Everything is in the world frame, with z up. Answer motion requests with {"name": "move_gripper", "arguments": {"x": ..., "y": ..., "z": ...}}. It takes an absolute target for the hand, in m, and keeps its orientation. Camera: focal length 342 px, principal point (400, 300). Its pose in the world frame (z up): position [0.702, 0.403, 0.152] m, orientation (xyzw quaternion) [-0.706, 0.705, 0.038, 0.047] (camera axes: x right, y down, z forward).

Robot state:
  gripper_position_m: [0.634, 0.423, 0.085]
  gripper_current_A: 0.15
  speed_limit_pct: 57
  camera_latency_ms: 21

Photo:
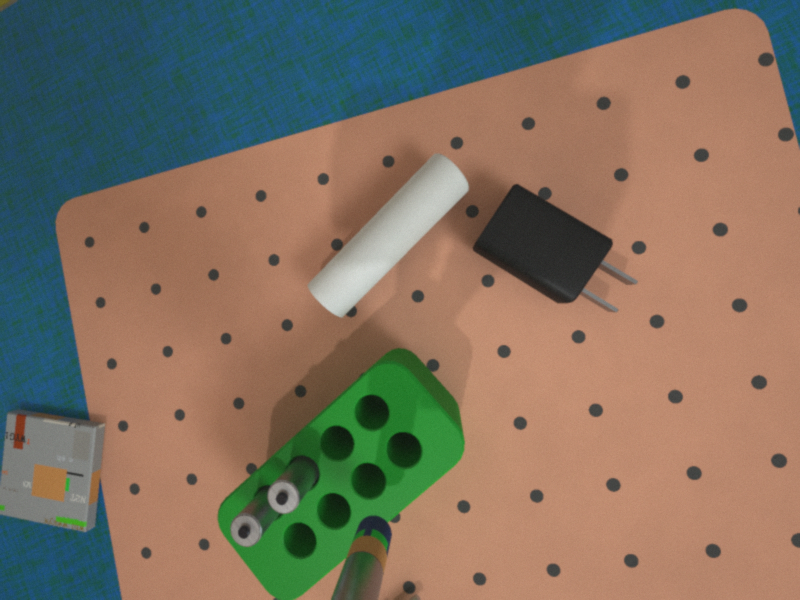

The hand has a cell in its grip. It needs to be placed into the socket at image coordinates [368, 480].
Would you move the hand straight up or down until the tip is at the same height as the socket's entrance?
{"name": "move_gripper", "arguments": {"x": 0.634, "y": 0.423, "z": 0.070}}
